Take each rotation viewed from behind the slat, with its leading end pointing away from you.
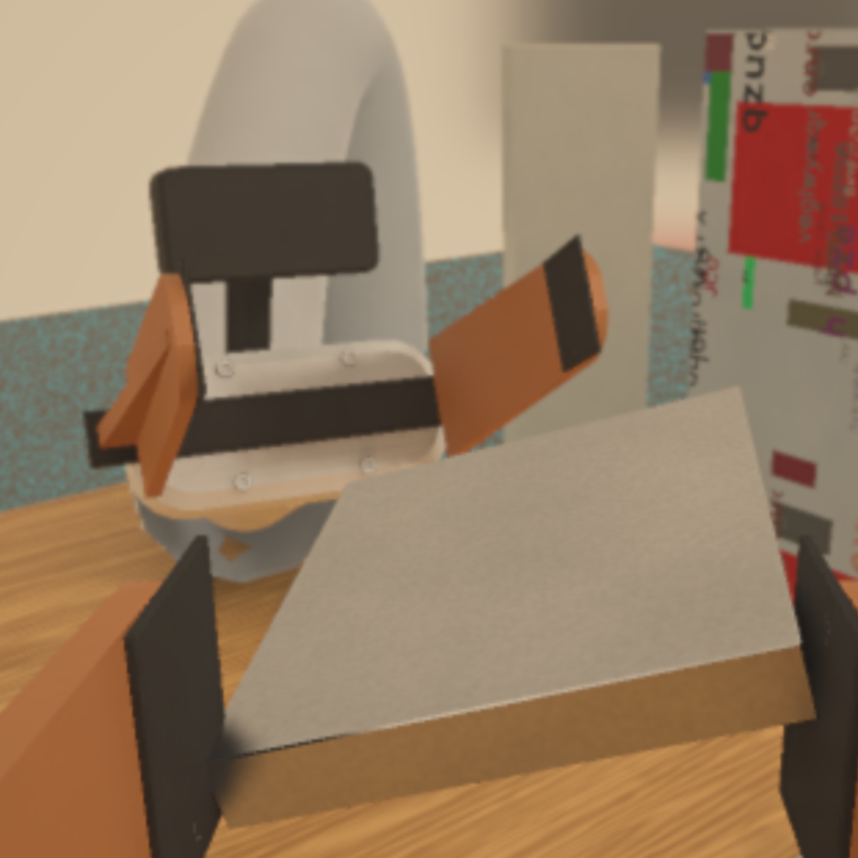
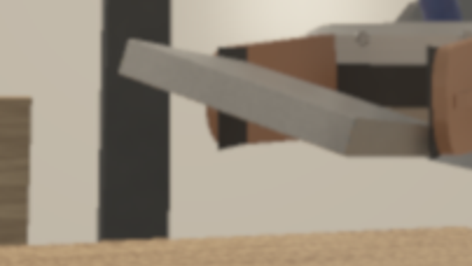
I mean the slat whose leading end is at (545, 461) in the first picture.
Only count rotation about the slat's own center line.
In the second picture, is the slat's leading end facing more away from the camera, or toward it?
toward
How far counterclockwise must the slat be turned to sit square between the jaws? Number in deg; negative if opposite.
-17
